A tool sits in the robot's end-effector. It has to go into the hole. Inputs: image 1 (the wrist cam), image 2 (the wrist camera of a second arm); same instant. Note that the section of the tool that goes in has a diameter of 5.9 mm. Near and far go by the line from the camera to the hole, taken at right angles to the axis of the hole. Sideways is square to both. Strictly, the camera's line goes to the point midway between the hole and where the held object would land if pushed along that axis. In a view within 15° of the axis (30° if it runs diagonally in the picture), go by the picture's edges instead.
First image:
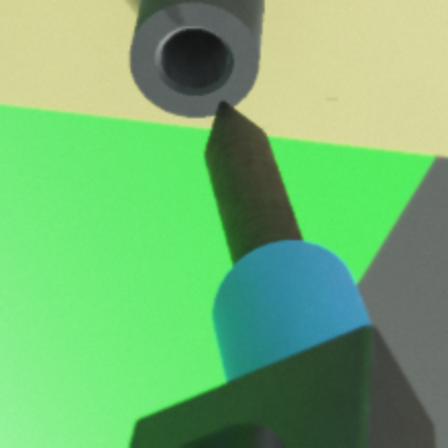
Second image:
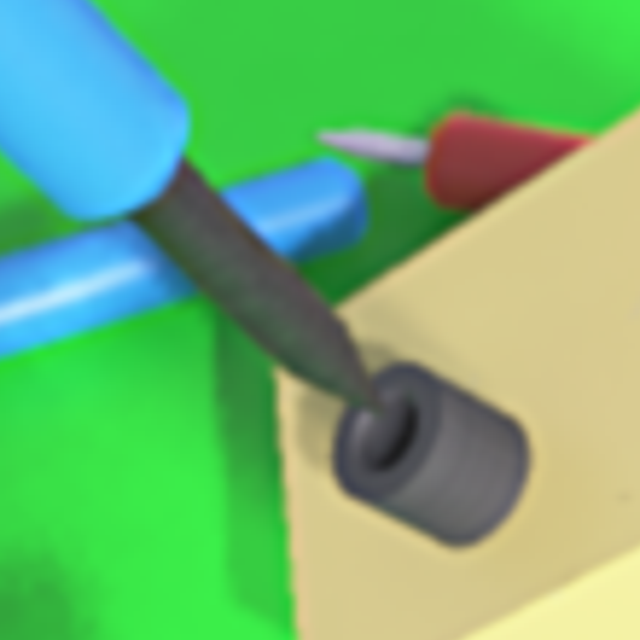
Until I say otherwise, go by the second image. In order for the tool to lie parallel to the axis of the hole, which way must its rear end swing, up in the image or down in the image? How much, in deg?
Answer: 13° down
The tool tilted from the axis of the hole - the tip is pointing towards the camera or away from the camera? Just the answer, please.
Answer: Away
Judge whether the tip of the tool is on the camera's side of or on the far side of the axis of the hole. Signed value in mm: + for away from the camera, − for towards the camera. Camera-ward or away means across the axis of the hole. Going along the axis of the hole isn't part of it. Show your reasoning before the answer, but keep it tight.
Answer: The second image: tip at (380, 412), hole at (385, 431)
The first image: tip at (223, 105), hole at (194, 61)
Let g be the gap along the axis, d the offset away from the second image's camera, and s the offset downward in the second image
s ≈ -1.2 mm
In the second image it looks 1.0 mm out along the axis: 0.77 g + 0.64 d = 1.0
In the first image it looks 3.5 mm out along the axis: 0.52 g - 0.61 d + 0.6 s = 3.5
Solving: g = 4.1 mm, d = -3.4 mm
Answer: -3.4
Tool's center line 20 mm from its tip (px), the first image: (258, 219)
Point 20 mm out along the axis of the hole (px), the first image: (175, 188)
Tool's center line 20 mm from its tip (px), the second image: (228, 260)
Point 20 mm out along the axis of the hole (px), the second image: (199, 332)
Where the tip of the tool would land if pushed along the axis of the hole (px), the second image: (417, 431)
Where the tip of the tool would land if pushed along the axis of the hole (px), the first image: (225, 81)
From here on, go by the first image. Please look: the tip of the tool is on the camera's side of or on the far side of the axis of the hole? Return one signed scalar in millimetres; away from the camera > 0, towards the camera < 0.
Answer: 1.7
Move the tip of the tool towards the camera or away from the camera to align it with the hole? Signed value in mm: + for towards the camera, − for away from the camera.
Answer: 1.7
